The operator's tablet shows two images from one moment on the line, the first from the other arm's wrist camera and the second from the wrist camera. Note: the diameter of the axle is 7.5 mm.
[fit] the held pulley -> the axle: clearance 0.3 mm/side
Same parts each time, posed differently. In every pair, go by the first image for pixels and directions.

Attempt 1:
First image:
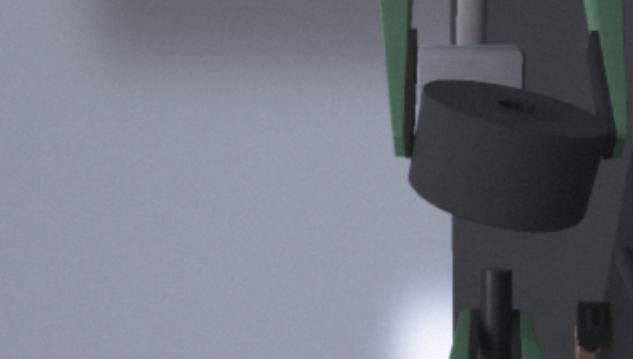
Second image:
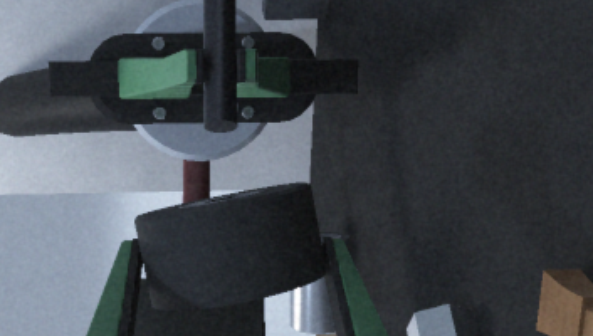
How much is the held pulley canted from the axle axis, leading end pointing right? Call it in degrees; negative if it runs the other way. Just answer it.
-12

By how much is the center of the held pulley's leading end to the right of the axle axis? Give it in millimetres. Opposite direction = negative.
0.1

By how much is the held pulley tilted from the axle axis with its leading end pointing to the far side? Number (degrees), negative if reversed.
18

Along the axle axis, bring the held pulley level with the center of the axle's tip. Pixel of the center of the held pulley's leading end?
[495, 270]

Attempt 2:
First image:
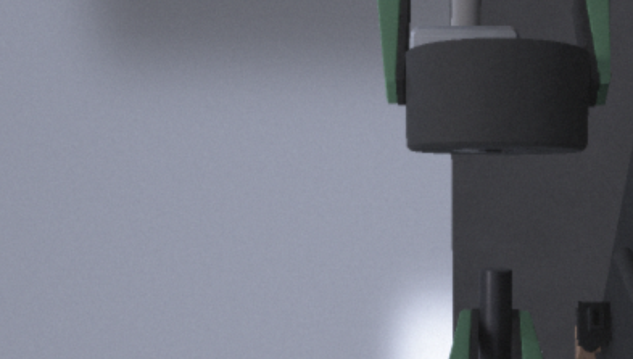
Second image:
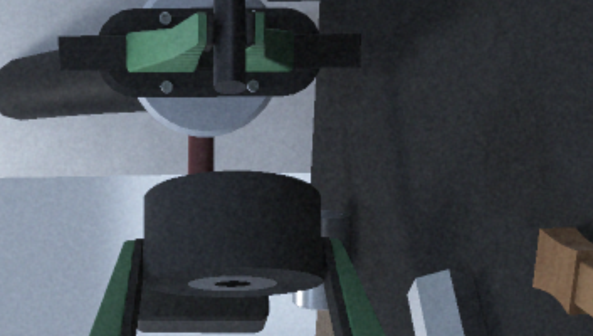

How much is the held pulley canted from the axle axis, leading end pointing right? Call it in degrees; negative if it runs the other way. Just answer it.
0

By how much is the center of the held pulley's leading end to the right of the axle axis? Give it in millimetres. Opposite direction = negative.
0.0

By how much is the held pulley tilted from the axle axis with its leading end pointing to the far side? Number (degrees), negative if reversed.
0

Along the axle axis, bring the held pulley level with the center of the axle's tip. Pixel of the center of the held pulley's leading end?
[495, 269]
